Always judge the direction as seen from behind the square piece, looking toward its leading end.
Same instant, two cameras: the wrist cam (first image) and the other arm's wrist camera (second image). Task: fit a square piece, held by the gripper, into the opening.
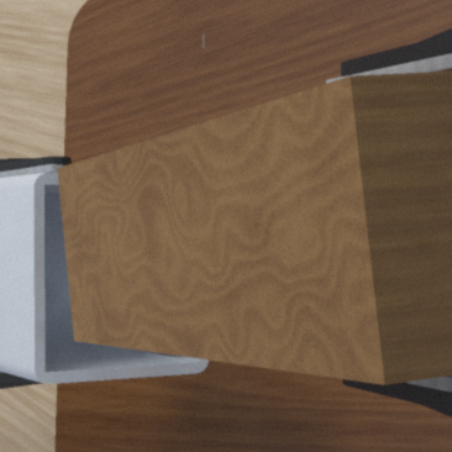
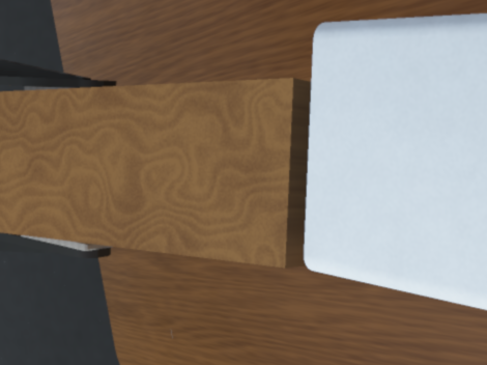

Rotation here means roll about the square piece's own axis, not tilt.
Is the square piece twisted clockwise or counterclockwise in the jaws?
counterclockwise
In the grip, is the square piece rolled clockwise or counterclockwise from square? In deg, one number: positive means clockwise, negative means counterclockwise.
-5
